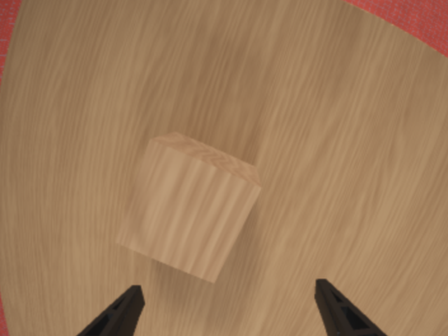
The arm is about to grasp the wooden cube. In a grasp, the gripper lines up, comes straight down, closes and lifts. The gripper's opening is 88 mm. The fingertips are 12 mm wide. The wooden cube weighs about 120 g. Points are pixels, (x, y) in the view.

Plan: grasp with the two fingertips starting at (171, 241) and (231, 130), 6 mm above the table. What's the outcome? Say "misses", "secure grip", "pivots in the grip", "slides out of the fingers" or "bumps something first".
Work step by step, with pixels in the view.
Way in: clear.
The fingers overlap it by 53 mm from their tips.
Width at the pads: 60 mm
Once gripped, the pads press on it about 5° from head-on.
Weight: about 120 g
Center of mass: (191, 199), 1 mm horizontally from the middle of where it's gripped
The pads can hold that.
Answer: secure grip
